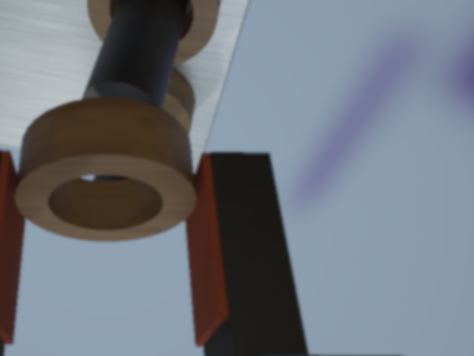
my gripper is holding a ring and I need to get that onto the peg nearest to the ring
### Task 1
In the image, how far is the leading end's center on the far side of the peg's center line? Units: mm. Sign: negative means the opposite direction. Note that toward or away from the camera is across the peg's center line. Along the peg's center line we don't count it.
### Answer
-0.1

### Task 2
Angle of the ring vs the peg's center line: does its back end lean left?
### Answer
no
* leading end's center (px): (106,153)
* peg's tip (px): (119,113)
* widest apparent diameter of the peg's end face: 82 px
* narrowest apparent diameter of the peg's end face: 57 px
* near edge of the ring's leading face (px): (124,96)
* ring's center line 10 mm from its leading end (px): (105,199)
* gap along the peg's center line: 10.6 mm
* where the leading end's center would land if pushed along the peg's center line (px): (118,113)
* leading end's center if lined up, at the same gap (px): (107,153)
